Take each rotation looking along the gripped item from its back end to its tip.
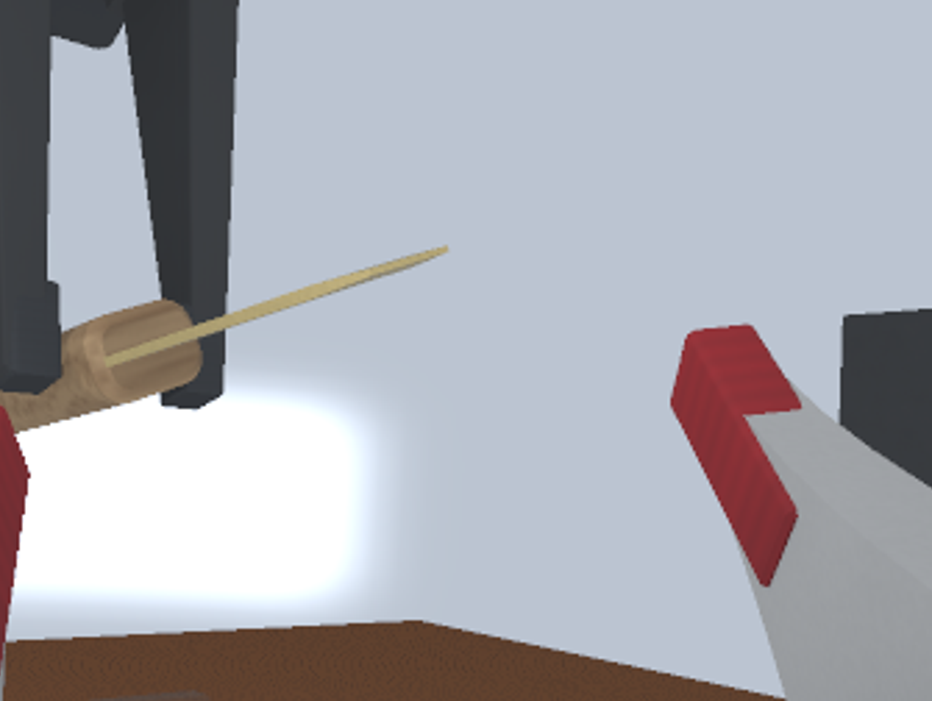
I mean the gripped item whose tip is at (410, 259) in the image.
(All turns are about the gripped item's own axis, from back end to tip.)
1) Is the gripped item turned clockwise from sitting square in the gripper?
yes
